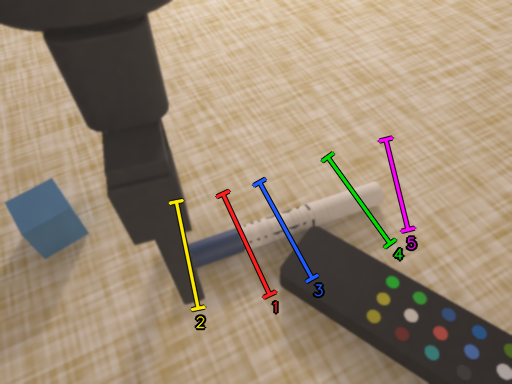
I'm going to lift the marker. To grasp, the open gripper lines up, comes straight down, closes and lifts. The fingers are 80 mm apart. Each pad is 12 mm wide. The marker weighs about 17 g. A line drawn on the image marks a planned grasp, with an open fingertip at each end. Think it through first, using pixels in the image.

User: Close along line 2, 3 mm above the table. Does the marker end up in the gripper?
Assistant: Open fingertips: [176, 201] and [198, 308]
Way in: clear.
The fingers overlap it by 13 mm from their tips.
Width at the pads: 15 mm
Once gripped, the pads press on it head-on.
Weight: about 17 g
Center of mass: [282, 225], 66 mm horizontally from the middle of where it's gripped
The pads can hold that.
Answer: Yes
